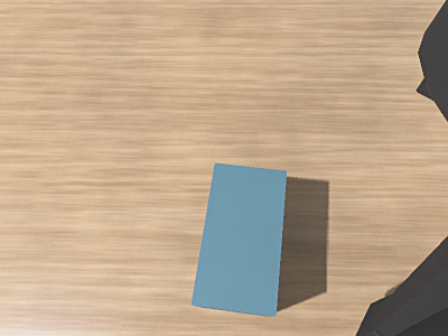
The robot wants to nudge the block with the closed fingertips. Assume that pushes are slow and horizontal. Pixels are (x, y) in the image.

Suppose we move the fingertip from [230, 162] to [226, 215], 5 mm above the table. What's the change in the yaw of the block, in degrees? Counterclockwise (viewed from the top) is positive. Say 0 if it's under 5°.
11

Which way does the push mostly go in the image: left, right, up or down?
down
